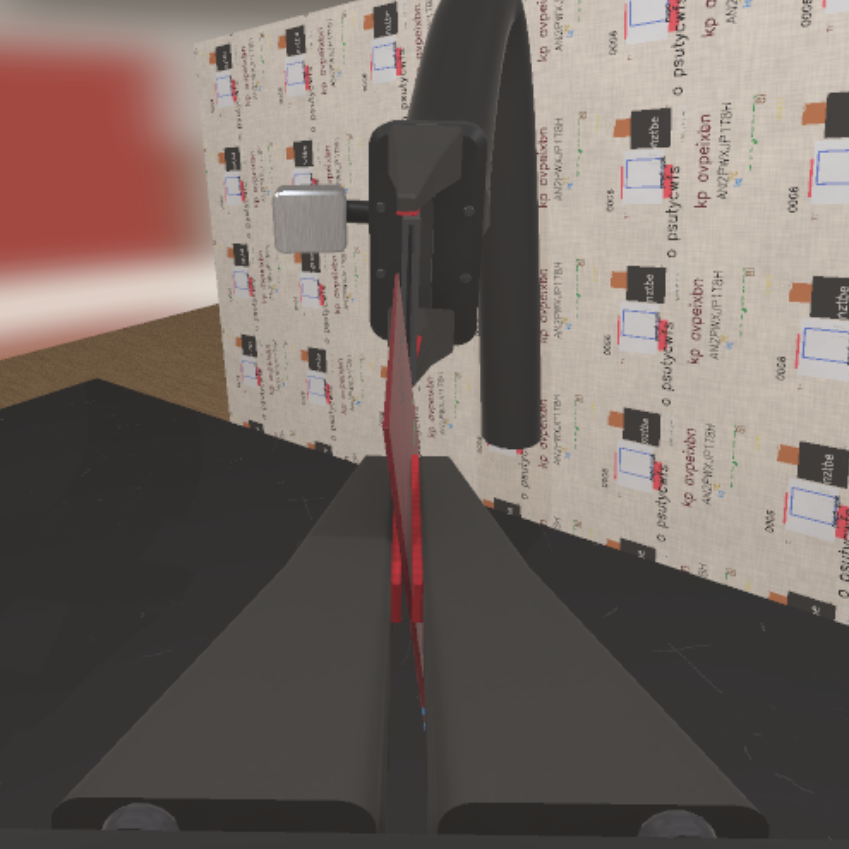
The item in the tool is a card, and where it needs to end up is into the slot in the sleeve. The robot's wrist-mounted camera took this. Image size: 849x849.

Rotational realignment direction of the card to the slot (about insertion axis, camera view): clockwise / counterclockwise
clockwise
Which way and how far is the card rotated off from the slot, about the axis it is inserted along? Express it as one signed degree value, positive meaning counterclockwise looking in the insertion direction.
+8°
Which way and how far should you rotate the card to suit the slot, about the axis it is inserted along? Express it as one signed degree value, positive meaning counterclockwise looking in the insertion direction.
-8°
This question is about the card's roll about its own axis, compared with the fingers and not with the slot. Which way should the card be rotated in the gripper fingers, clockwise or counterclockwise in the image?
Clockwise
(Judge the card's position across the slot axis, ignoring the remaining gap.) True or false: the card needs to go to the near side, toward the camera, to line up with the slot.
True
